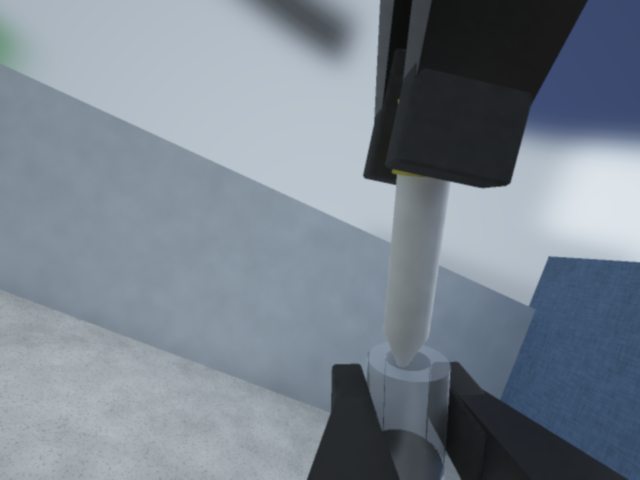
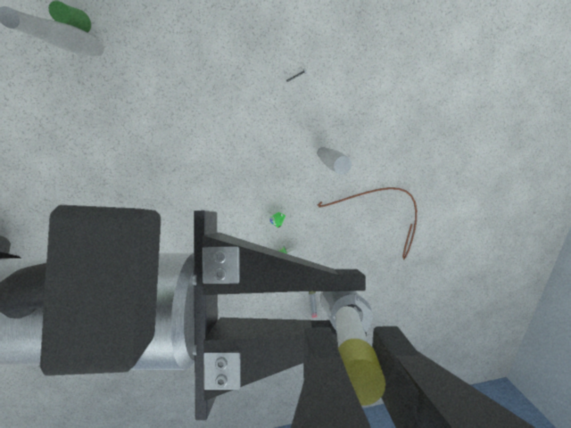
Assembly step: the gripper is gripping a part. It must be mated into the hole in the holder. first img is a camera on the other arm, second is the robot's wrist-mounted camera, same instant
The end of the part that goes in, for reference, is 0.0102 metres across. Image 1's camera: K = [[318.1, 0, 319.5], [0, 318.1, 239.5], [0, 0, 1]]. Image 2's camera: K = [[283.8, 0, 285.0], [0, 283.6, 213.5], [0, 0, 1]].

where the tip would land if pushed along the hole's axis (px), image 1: [401, 365]
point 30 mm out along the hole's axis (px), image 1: [412, 240]
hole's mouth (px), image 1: [407, 359]
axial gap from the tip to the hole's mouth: 0.4 mm
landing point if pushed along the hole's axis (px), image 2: [345, 311]

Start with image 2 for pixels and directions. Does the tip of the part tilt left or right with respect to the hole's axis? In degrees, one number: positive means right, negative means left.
10

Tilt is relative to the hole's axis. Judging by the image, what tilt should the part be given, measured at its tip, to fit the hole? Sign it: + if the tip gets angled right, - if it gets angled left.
-10°
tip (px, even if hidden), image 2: [345, 311]

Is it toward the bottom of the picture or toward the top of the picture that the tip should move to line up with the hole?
down
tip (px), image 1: [401, 363]
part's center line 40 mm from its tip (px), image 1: [421, 198]
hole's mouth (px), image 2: [351, 315]
